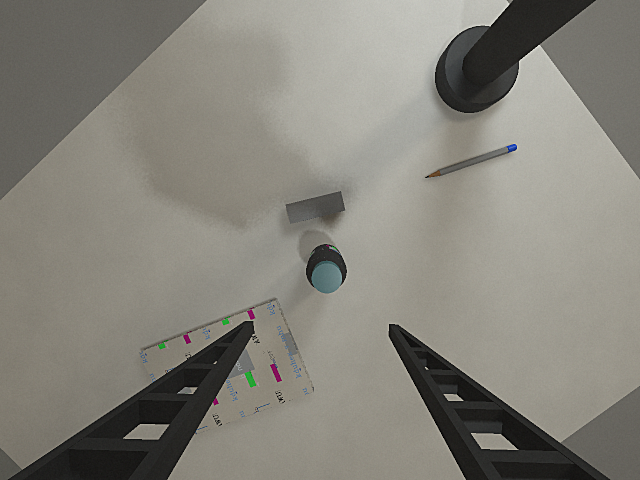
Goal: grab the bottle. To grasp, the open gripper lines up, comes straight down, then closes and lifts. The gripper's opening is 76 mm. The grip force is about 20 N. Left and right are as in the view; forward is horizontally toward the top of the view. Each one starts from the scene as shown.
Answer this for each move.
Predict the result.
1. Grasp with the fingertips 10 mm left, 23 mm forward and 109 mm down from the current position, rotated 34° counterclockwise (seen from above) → The fingers miss it, and close on air.
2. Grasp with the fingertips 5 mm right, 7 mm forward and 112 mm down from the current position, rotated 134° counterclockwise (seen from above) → It's held firmly, and lifts cleanly.
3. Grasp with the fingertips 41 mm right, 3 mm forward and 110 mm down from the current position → A finger hits the bottle on the way in.
